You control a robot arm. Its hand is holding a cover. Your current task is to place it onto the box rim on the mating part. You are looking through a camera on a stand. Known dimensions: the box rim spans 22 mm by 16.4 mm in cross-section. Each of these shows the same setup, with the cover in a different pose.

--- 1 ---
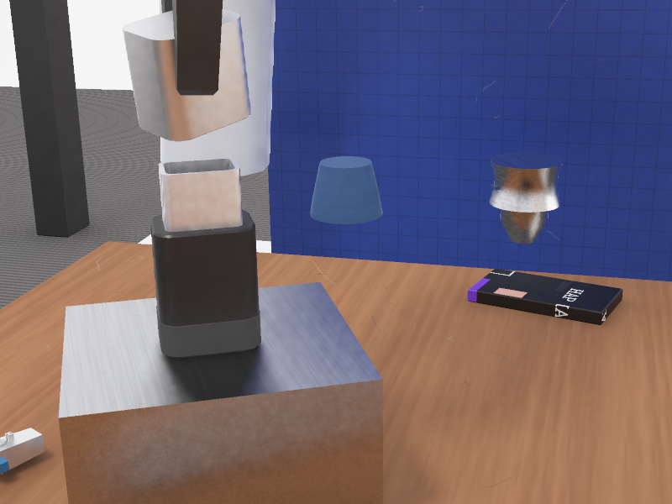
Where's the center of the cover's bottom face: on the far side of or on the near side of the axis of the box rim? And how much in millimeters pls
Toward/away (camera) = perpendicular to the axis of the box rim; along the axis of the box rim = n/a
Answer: 3 mm to the far side

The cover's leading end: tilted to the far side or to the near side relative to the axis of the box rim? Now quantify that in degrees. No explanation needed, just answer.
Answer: 11° to the far side

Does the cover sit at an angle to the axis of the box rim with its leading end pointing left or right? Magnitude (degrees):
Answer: 4° right
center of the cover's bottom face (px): (195, 119)
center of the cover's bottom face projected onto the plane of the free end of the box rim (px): (198, 163)

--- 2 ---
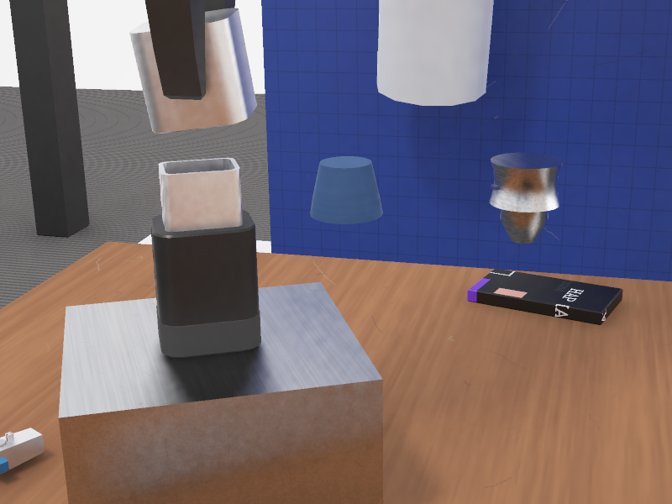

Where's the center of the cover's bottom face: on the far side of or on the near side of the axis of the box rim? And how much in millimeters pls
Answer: 6 mm to the far side

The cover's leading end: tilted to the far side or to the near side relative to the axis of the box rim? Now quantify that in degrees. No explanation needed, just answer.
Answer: 3° to the far side

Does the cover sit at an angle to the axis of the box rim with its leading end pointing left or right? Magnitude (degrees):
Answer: 8° right
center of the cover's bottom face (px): (205, 118)
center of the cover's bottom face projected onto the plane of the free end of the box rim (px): (208, 160)

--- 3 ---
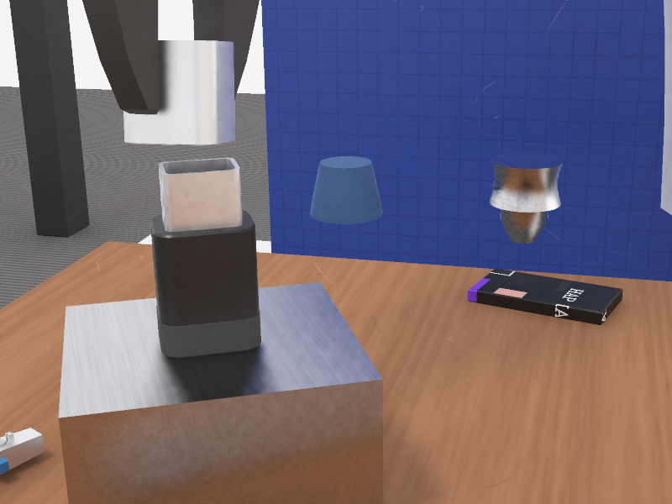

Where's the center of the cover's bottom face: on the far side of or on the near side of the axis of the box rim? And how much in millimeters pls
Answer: 5 mm to the far side

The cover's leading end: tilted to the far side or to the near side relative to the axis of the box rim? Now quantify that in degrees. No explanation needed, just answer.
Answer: 7° to the near side

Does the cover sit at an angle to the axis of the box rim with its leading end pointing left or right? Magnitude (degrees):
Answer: 3° left
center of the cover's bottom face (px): (180, 141)
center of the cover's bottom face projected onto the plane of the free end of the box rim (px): (181, 162)

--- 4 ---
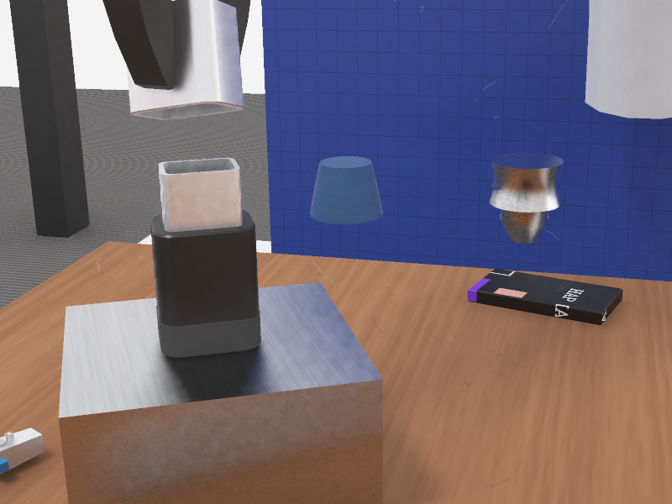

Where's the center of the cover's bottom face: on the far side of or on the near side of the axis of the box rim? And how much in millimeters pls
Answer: 2 mm to the far side

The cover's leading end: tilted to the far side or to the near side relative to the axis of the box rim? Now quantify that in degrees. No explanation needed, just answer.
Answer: 18° to the near side

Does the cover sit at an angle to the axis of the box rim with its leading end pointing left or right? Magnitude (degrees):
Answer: 1° right
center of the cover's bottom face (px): (188, 111)
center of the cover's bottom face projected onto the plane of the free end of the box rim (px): (191, 164)

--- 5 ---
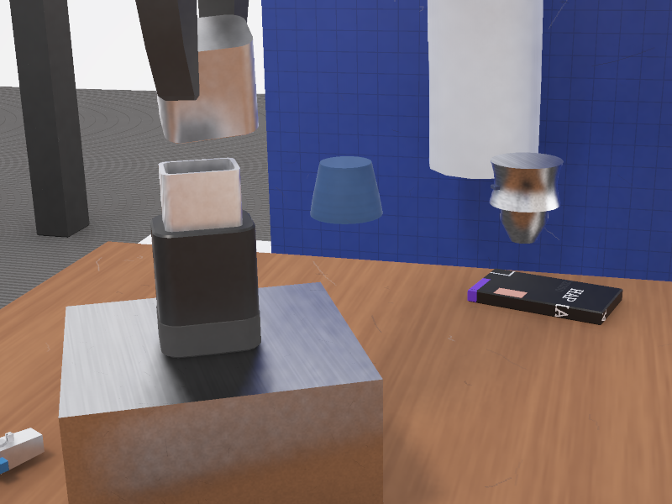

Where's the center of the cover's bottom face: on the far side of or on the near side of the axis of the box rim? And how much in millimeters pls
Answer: 20 mm to the far side

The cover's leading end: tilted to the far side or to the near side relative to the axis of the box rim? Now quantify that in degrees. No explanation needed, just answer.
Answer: 18° to the far side

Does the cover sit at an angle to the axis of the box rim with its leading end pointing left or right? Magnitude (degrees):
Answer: 2° right
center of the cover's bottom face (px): (208, 121)
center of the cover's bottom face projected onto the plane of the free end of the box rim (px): (210, 150)

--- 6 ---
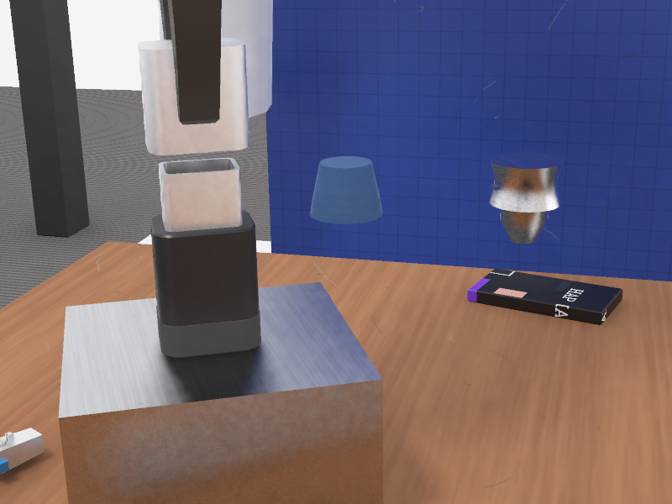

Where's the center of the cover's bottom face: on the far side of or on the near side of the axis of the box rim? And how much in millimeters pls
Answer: 0 mm

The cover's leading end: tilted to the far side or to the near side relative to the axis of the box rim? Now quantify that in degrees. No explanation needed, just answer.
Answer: 0°

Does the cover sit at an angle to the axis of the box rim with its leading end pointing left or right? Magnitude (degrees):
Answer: 0°
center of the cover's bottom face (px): (197, 144)
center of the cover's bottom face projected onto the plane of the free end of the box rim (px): (198, 166)

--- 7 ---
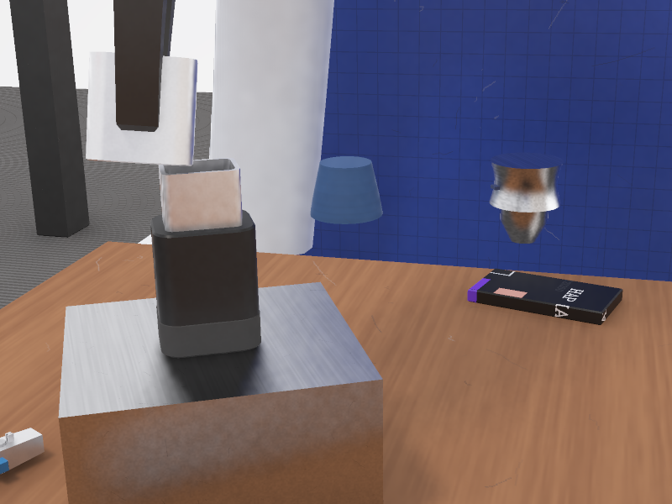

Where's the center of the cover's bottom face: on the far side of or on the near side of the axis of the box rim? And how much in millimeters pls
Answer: 7 mm to the near side

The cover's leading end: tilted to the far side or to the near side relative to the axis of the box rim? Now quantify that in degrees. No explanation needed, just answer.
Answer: 11° to the near side

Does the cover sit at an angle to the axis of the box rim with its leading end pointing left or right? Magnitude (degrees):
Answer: 7° left
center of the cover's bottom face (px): (141, 162)
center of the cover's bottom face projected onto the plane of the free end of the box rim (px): (142, 175)

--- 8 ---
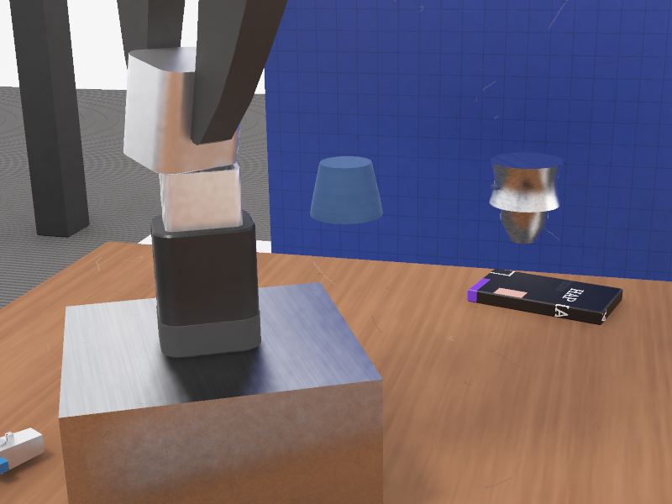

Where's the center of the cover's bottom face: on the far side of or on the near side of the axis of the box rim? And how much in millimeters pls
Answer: 0 mm

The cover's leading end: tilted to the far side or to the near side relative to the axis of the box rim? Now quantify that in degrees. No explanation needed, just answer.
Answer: 7° to the far side

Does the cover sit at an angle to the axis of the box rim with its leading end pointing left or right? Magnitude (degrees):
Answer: 8° left
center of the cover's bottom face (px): (180, 156)
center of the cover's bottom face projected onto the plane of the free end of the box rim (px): (181, 167)
